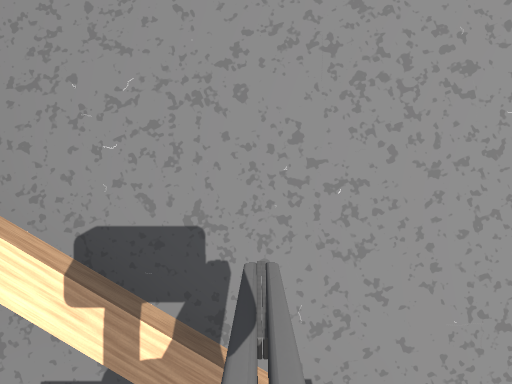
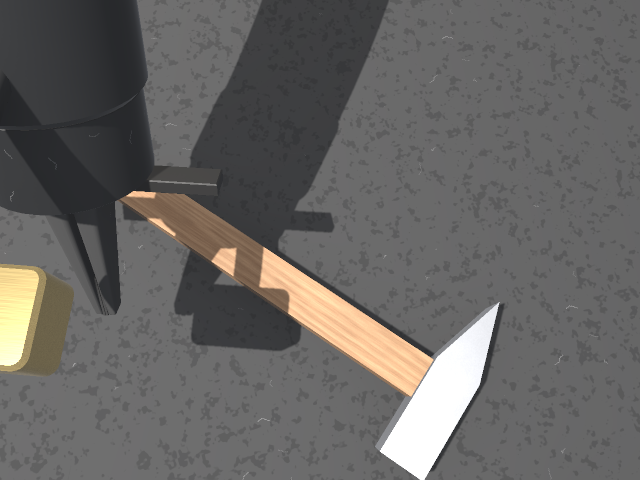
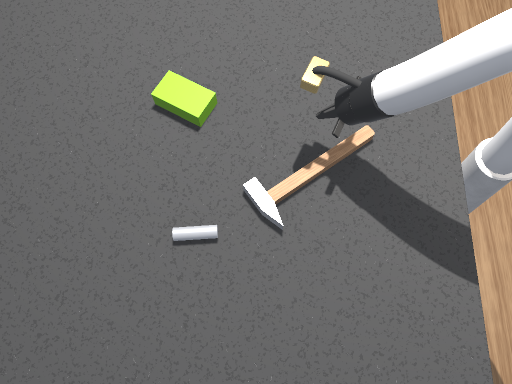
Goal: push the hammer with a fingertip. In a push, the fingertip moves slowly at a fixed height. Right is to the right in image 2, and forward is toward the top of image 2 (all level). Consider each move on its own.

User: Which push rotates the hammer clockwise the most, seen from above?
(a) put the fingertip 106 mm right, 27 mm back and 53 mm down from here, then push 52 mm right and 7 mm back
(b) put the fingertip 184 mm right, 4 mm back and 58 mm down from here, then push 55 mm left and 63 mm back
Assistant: (a)
